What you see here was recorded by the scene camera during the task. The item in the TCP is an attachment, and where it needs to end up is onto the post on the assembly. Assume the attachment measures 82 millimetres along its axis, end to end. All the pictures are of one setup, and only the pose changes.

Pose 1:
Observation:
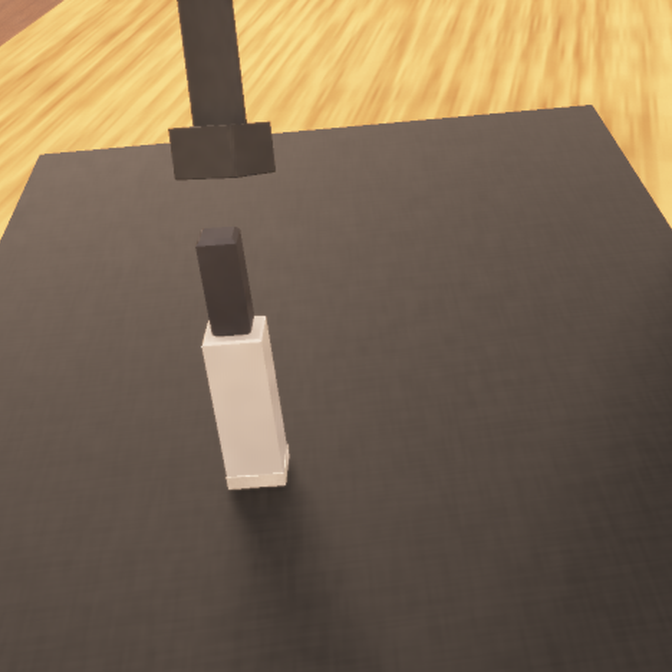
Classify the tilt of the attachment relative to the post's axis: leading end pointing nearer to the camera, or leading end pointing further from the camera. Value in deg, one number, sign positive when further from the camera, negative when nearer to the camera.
-16
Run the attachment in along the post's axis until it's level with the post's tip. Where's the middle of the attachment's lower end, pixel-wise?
(236, 235)

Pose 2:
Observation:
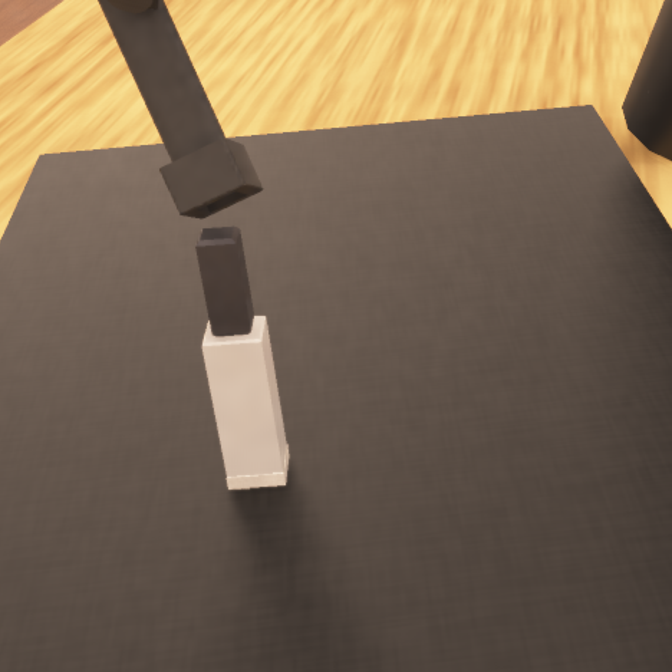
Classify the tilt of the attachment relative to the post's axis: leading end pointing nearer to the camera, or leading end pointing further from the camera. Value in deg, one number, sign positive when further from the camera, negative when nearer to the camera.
-30
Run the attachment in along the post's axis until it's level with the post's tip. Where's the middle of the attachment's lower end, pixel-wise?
(228, 232)

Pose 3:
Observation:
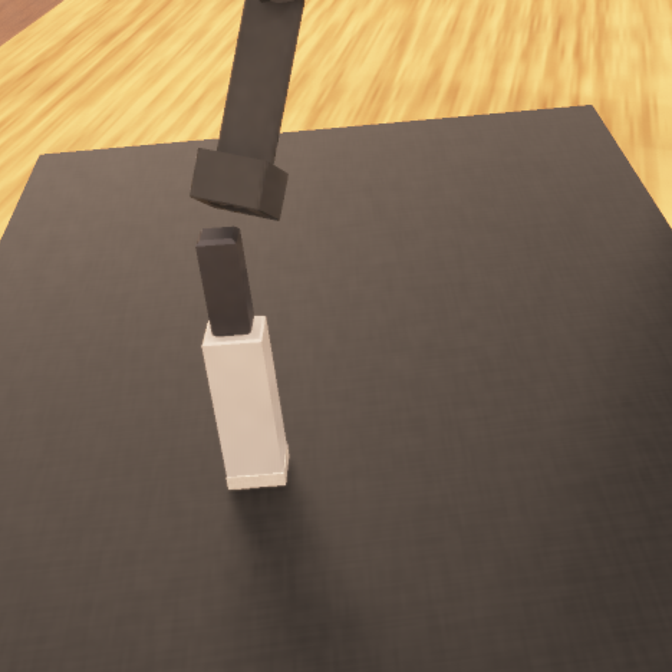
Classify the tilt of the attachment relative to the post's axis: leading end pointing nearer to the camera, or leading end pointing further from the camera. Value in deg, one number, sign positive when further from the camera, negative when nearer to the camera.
-25
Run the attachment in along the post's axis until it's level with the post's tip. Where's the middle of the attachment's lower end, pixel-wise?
(238, 231)

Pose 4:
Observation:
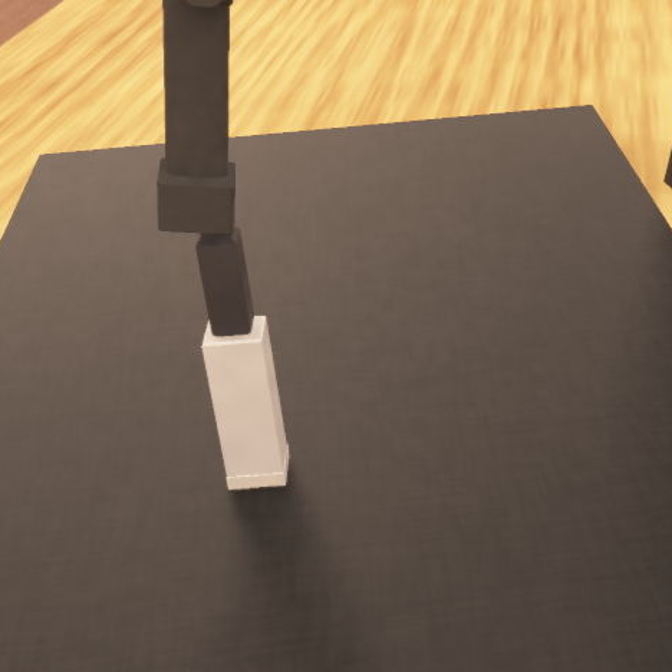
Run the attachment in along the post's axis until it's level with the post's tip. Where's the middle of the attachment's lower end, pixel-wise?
(200, 234)

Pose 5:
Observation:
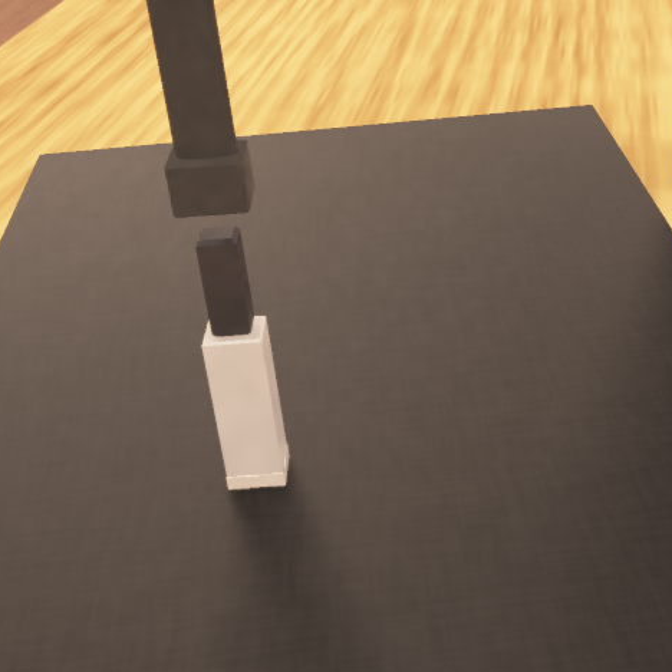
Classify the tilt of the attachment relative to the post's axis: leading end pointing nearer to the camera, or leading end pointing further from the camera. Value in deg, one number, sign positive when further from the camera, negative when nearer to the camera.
0
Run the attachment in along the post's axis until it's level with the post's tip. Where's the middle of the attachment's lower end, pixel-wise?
(221, 239)

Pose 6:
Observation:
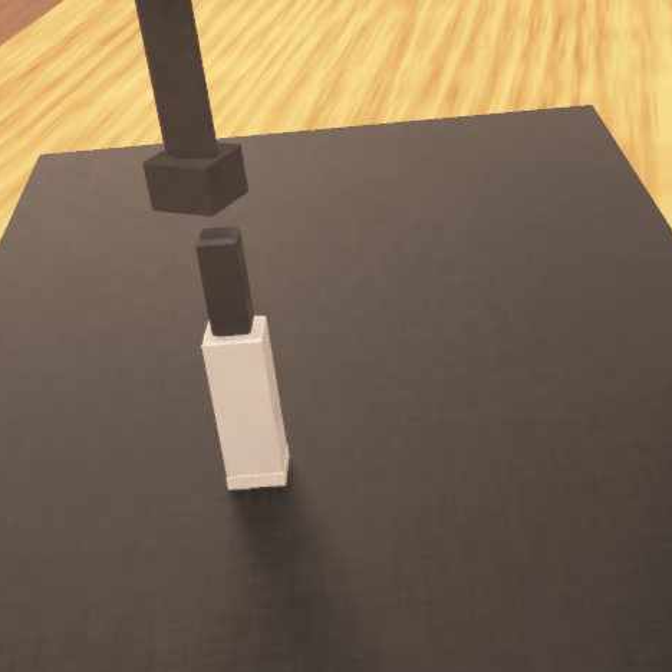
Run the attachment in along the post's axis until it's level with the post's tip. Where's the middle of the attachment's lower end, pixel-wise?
(205, 227)

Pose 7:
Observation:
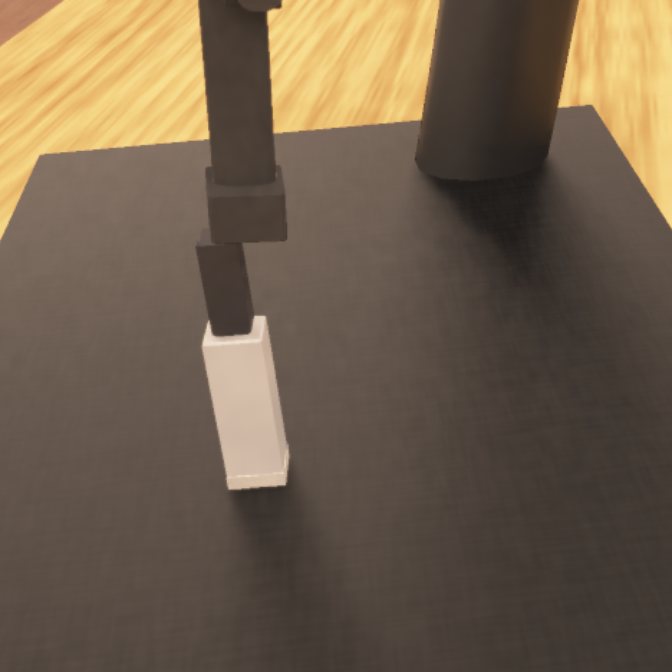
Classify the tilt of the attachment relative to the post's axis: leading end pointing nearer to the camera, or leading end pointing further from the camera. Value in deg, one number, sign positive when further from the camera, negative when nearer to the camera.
4
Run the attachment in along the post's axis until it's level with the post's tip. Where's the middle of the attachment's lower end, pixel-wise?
(250, 242)

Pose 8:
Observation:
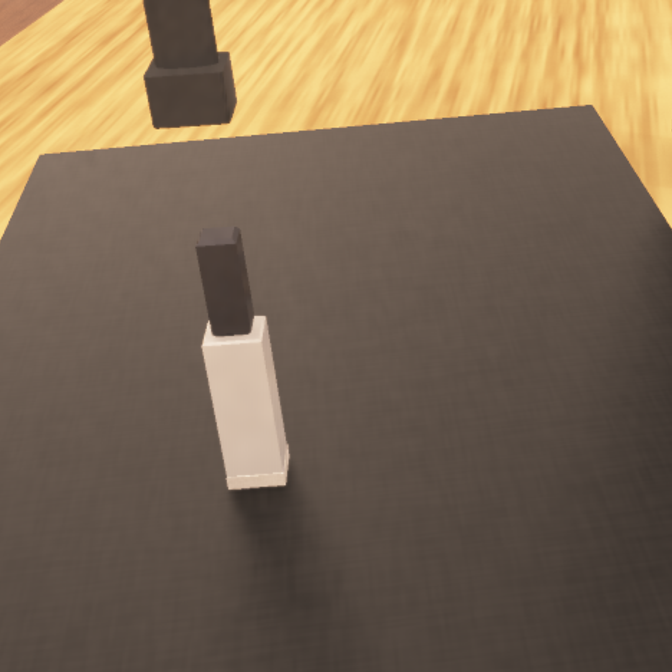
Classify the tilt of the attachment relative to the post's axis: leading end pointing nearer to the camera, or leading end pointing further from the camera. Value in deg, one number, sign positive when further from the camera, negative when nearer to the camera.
0
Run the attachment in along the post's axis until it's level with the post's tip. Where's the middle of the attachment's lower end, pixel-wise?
(217, 233)
